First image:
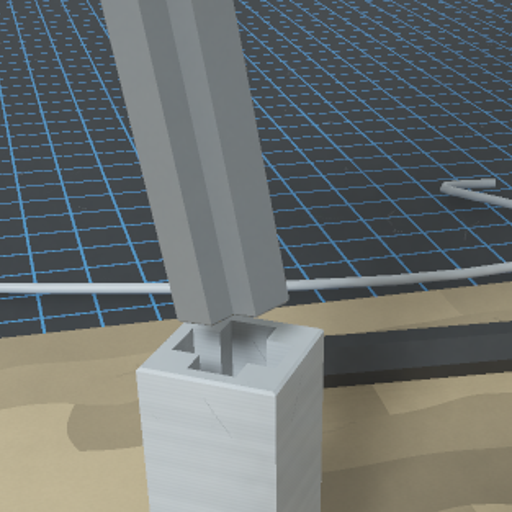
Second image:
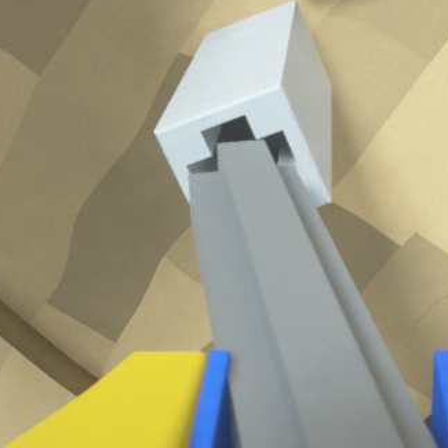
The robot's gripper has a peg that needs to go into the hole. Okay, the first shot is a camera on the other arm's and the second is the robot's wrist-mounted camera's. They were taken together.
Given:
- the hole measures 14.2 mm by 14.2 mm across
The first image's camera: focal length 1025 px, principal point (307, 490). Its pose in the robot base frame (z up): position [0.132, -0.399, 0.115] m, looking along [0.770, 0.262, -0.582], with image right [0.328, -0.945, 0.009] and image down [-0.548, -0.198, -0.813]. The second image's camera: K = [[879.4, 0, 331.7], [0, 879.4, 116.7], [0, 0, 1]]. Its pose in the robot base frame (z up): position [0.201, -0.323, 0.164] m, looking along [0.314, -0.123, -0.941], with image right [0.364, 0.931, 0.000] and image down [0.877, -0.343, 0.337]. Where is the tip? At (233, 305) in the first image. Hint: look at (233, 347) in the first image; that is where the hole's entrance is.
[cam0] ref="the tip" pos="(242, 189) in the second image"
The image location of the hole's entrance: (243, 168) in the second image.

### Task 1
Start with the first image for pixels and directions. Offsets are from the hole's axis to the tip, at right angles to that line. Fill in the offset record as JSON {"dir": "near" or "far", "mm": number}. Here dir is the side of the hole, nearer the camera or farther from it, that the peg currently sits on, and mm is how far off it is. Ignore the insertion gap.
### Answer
{"dir": "far", "mm": 0.7}

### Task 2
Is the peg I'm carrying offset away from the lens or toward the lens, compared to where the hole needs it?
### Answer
It's offset away from the lens.

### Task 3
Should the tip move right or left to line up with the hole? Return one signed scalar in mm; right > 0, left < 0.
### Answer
-0.3

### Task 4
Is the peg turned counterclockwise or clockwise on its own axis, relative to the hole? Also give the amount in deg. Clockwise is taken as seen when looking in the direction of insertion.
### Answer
clockwise, 21°

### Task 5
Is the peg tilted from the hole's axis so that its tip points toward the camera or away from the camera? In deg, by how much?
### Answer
toward, 9°

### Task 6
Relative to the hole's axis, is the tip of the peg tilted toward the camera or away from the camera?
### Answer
toward

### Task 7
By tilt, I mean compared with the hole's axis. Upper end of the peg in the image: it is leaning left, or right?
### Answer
left

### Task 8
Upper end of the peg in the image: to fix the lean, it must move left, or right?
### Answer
right
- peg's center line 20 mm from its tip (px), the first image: (199, 142)
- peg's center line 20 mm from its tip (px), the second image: (266, 261)
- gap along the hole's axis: 5.4 mm
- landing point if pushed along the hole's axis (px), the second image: (246, 173)
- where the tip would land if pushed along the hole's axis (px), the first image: (235, 344)
